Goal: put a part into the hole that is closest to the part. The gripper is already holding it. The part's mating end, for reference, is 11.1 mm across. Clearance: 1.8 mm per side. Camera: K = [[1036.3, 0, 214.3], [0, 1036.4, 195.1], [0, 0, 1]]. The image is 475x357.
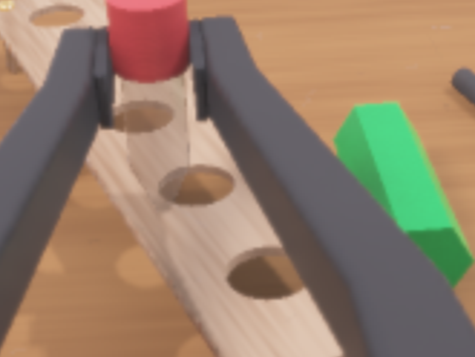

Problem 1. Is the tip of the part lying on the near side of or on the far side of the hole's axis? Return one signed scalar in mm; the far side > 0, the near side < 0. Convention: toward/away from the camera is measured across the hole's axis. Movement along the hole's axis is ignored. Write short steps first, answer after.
Tip at (163, 207), hole at (196, 184)
Gap along the axis ≈ 0.2 mm
Pushed straight in, it lands at (163, 208)
Its miss has a component of 20.7 px to the near side
Scale that way ≈ 2.9 px/mm
Offset = 20.7 / 2.9 = 7.1 mm
Answer: -7.1
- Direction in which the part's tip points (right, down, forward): [0.04, 0.84, 0.55]
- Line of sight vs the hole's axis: 57°
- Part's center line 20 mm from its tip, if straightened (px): (153, 113)
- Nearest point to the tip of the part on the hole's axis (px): (196, 184)
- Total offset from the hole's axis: 9.7 mm
